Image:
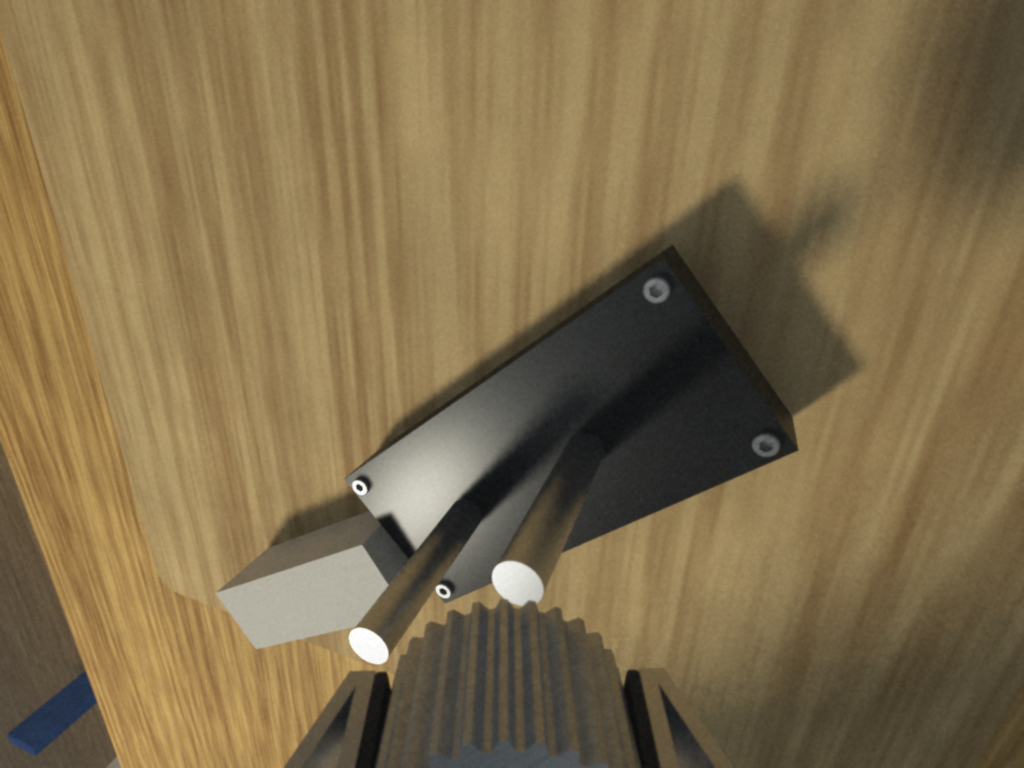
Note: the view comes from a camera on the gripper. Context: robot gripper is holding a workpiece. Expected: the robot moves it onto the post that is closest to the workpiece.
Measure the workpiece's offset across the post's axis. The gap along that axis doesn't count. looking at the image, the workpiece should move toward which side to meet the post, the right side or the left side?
the left side

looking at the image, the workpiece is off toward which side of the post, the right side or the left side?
the right side

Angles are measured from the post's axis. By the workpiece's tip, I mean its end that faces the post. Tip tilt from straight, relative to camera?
8° away from the camera.

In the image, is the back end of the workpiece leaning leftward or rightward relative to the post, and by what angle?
Rightward, 19°

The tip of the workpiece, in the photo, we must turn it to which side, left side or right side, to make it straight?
right
